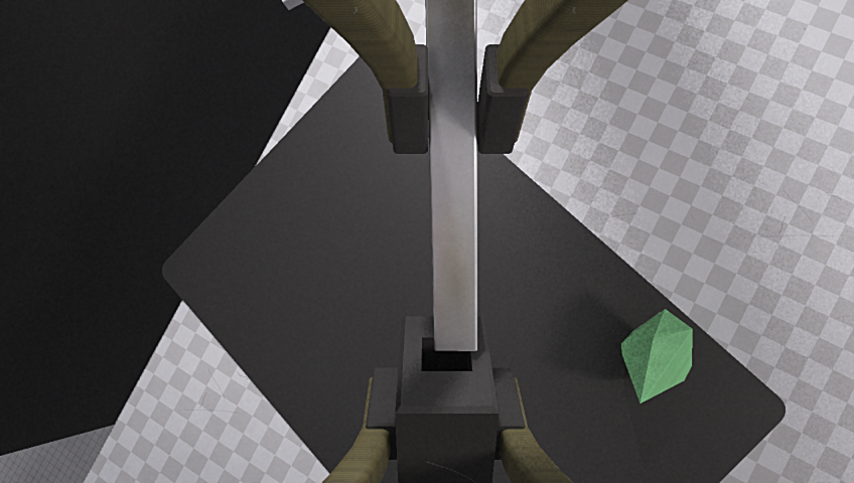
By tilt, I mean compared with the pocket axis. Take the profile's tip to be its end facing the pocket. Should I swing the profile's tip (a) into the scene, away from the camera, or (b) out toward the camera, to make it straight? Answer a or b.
a
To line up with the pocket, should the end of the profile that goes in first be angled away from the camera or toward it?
away
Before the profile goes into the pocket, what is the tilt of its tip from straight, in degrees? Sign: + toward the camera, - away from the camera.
+12°
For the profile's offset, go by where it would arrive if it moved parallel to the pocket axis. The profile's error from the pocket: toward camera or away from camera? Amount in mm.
Away from camera, 3.2 mm.
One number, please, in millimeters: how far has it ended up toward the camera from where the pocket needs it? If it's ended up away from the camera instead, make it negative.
-3.2 mm
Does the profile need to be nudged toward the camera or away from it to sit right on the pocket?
Toward it
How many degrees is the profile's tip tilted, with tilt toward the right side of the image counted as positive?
2°
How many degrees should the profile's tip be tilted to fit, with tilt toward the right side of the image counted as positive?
-2°
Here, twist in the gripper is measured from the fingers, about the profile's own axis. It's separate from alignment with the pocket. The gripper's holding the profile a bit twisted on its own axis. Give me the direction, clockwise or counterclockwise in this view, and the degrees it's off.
Clockwise, 4°
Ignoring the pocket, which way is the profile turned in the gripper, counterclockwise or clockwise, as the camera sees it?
It's turned clockwise in the gripper.
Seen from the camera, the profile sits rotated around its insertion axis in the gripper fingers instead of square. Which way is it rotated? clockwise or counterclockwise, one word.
clockwise
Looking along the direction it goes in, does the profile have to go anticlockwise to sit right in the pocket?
Yes
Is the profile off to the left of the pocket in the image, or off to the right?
It's off to the right.
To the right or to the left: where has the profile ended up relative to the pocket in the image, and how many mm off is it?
To the right, 2.3 mm
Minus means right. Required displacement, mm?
2.3 mm
